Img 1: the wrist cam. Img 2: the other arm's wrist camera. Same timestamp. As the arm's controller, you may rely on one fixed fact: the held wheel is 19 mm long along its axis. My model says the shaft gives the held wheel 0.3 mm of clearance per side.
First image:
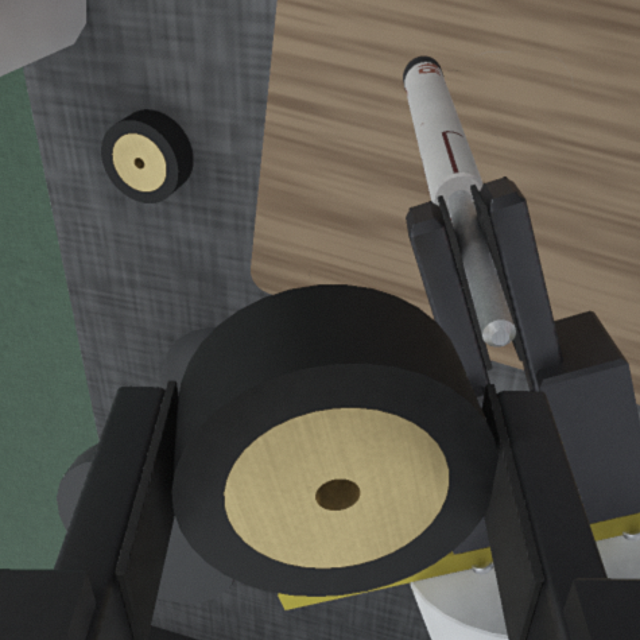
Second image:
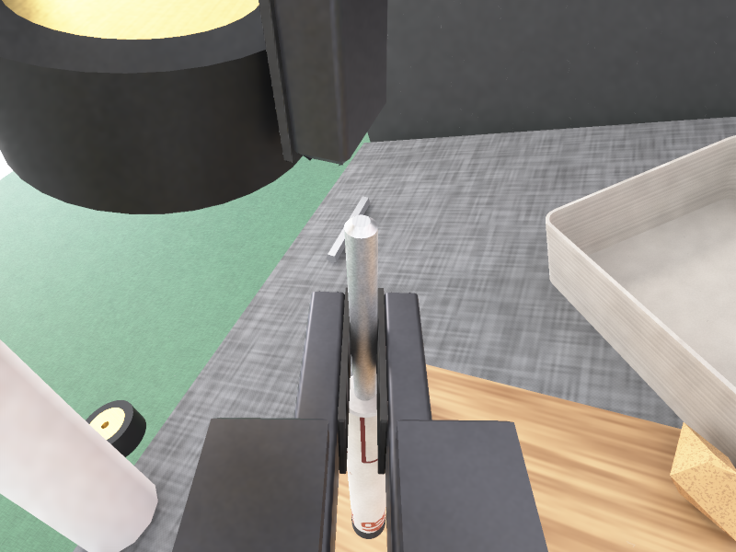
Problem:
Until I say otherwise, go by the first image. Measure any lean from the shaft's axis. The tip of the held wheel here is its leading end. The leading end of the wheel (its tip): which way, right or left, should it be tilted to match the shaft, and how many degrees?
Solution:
Right, 7.0°

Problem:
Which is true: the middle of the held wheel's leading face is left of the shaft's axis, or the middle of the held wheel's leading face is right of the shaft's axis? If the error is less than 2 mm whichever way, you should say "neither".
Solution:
Left
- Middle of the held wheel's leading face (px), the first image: (322, 405)
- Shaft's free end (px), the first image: (500, 337)
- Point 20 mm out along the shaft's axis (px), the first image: (524, 417)
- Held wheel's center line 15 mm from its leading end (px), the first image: (334, 474)
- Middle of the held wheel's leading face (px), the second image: (168, 117)
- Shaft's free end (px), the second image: (361, 221)
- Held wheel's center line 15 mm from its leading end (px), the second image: (146, 13)
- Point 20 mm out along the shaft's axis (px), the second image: (358, 104)
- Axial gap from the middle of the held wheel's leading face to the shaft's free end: 1.42 cm
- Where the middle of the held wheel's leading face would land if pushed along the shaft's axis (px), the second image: (193, 193)
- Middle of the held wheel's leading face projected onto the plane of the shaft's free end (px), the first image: (323, 350)
